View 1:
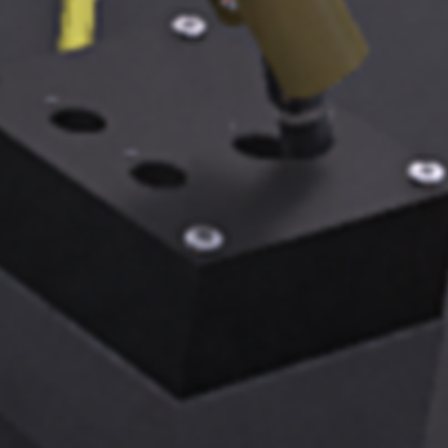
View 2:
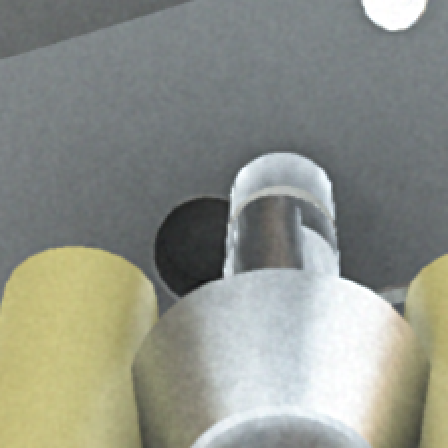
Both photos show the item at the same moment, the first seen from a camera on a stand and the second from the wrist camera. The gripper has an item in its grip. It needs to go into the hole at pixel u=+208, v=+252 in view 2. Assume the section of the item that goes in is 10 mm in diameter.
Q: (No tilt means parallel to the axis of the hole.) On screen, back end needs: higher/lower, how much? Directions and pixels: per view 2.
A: Higher, 17°
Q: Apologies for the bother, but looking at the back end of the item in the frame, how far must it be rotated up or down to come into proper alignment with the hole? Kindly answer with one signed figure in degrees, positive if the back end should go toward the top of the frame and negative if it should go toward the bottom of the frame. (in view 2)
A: +17°
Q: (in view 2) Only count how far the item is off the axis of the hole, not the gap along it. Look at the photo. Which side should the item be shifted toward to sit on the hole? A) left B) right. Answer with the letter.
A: A
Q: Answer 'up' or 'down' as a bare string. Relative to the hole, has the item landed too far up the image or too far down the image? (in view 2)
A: up
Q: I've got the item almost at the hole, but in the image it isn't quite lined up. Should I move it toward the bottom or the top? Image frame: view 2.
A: bottom
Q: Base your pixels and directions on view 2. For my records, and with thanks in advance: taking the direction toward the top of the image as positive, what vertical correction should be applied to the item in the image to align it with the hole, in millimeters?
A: -6 mm
